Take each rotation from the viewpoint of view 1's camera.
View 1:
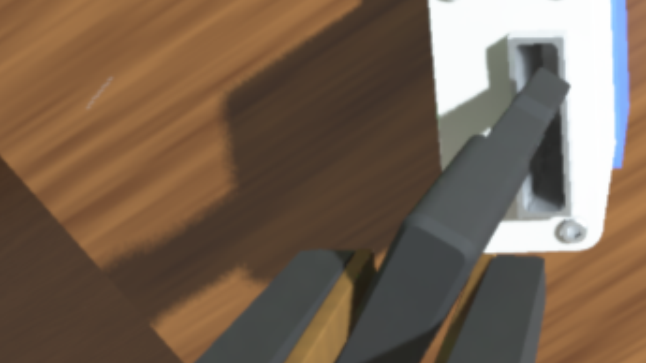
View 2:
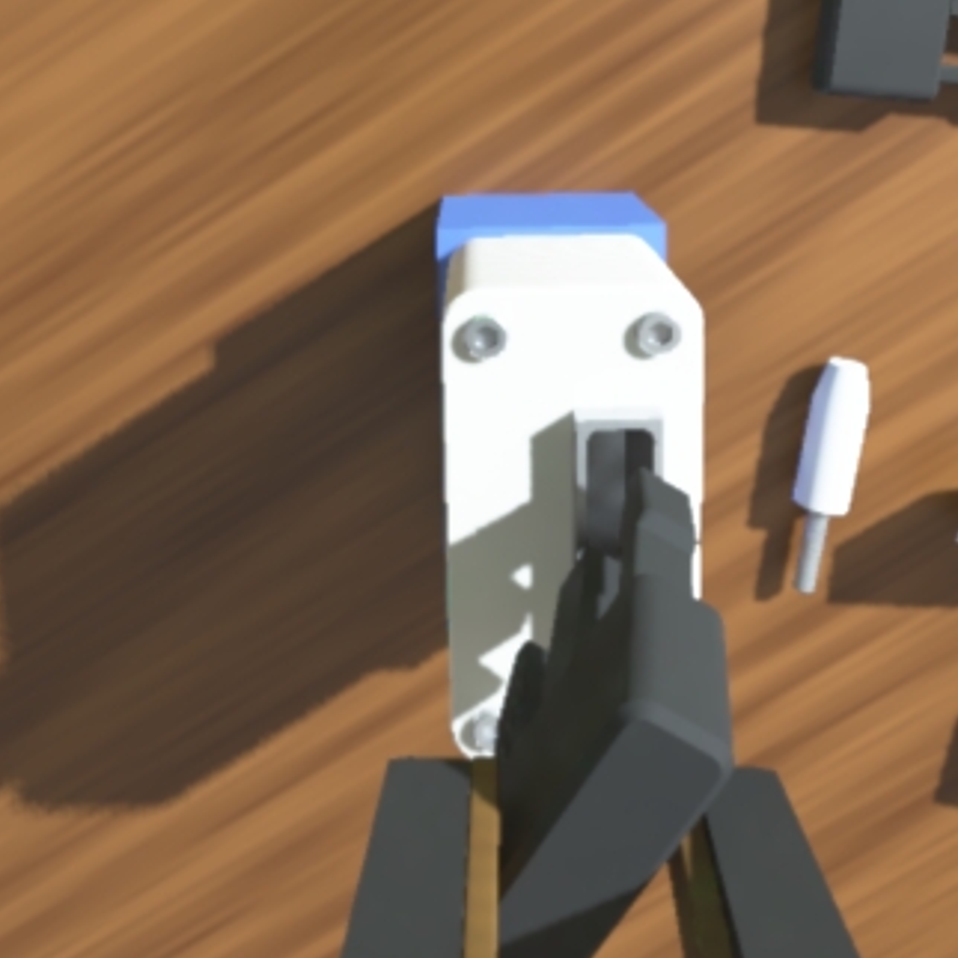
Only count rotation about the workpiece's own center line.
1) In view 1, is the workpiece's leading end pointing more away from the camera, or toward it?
Away

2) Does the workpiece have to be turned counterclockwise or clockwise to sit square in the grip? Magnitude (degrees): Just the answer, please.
Counterclockwise, 27.1 degrees
